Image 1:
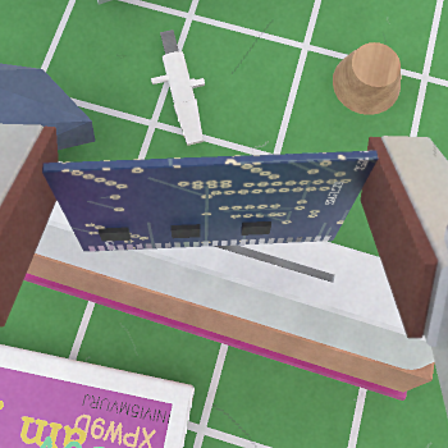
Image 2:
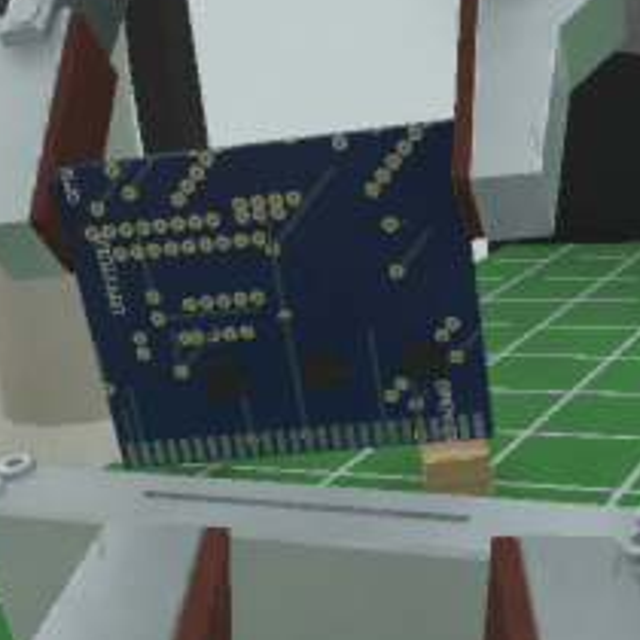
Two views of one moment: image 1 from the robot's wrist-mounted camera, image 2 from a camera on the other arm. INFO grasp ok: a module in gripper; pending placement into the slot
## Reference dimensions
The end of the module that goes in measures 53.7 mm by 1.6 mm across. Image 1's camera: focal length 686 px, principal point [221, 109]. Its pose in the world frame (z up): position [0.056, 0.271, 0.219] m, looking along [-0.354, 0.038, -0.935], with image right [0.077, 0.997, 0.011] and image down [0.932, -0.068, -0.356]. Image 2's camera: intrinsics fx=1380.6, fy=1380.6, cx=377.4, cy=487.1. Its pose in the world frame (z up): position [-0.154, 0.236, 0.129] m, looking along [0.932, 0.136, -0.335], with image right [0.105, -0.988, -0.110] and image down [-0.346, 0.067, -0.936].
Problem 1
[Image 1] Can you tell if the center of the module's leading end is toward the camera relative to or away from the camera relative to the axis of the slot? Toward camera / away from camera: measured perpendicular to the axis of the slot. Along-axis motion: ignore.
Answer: Toward
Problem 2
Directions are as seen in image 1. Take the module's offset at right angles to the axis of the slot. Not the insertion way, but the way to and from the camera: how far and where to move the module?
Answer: 2.5 mm farther from the camera
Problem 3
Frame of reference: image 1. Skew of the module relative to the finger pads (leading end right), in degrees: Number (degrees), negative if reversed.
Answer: 0
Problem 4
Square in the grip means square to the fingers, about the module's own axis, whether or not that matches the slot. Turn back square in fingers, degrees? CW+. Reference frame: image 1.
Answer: +4°
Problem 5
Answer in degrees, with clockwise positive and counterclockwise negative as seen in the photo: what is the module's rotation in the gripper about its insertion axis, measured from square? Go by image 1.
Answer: -4°
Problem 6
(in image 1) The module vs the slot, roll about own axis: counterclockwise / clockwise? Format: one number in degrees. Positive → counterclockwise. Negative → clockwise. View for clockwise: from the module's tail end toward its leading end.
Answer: 20
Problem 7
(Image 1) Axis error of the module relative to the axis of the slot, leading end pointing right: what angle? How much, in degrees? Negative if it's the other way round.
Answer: 1
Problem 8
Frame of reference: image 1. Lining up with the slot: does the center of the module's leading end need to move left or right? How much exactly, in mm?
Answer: Right, 2.1 mm
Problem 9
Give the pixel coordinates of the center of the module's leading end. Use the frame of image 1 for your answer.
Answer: [209, 243]
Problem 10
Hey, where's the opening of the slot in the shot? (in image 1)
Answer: [218, 243]
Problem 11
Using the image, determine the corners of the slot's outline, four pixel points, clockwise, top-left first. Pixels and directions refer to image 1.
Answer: [110, 206], [333, 274], [331, 282], [107, 213]
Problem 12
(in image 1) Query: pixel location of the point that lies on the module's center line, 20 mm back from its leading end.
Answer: [210, 211]
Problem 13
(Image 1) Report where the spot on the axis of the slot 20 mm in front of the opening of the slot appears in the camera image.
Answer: [223, 213]
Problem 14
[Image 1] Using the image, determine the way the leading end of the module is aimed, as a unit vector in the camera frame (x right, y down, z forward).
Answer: [-0.02, 0.47, 0.88]
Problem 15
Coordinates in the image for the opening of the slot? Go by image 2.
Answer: [297, 505]
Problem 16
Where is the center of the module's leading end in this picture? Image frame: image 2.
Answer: [306, 451]
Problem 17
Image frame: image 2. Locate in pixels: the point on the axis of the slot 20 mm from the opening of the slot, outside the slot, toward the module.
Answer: [268, 378]
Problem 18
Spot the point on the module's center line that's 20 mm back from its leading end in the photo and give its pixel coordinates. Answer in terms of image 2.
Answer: [281, 319]
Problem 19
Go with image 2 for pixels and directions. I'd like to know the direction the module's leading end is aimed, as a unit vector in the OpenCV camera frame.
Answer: [0.15, 0.88, 0.45]
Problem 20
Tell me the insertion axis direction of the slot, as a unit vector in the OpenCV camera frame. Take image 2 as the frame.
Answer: [0.17, 0.88, 0.45]
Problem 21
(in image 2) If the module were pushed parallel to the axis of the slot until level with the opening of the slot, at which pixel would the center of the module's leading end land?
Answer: [316, 497]
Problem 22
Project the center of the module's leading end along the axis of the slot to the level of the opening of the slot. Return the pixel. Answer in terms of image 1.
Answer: [208, 253]
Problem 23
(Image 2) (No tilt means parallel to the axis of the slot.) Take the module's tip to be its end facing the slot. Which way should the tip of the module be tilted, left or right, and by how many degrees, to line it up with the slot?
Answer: Right, 2 degrees
